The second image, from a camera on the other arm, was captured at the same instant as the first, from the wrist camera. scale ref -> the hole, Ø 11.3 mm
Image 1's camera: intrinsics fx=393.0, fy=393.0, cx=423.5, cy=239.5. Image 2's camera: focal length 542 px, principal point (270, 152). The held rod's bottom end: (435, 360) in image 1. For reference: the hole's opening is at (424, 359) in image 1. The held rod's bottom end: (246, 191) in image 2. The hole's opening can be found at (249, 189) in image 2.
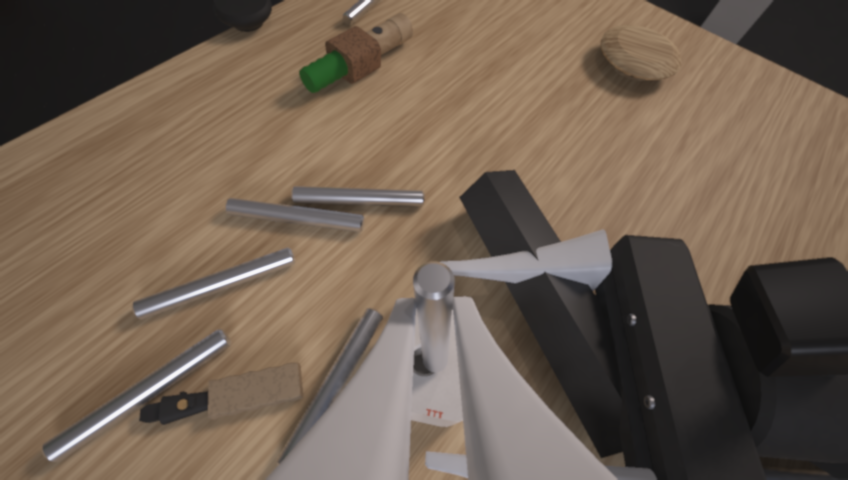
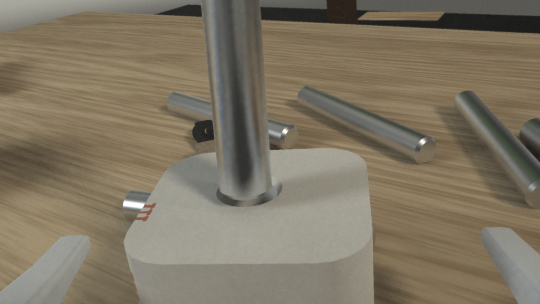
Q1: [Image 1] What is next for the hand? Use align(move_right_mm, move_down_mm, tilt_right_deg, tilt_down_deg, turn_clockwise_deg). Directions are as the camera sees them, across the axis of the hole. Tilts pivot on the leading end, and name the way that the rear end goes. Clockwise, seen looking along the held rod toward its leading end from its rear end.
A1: align(-4.4, -0.6, 6, 2, 0)
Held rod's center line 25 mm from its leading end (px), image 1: (435, 342)
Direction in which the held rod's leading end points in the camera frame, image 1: [0.03, 0.51, 0.86]
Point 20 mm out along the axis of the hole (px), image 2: (237, 97)
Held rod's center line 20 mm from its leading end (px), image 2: (237, 91)
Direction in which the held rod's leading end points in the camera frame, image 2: [0.06, 0.94, 0.32]
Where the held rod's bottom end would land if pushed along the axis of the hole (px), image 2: (247, 200)
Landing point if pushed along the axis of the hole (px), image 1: (434, 361)
